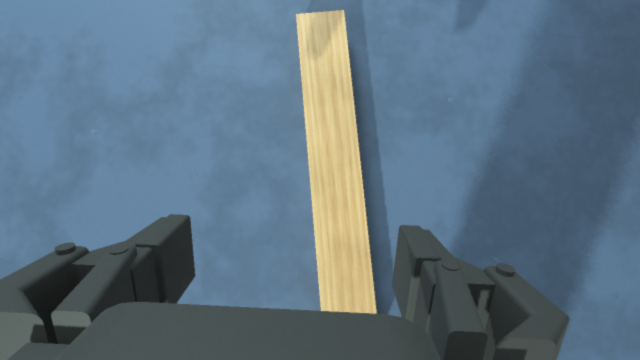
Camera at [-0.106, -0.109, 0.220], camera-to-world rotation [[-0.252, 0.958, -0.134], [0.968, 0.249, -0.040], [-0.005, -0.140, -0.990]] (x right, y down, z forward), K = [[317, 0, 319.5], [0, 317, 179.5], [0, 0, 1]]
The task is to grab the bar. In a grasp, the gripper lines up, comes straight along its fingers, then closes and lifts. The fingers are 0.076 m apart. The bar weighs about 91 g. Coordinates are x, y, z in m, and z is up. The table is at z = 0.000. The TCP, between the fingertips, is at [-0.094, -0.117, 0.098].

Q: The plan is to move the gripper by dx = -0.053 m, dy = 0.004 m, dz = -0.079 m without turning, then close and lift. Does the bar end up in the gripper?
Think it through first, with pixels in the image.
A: Open fingertips: [273, 159] and [390, 164]
Their height above the table: 0.019 m
Way in: clear.
The fingers overlap it by 0.007 m from their tips.
Width at the pads: 0.034 m
Once gripped, the pads press on it about 10° from head-on.
Weight: about 91 g
Center of mass: [334, 175]
The pads can hold that.
Answer: Yes

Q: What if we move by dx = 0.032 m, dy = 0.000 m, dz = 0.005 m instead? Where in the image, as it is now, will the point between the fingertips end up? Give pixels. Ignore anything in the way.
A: [268, 343]

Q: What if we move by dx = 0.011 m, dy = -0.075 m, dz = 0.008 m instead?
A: [82, 229]
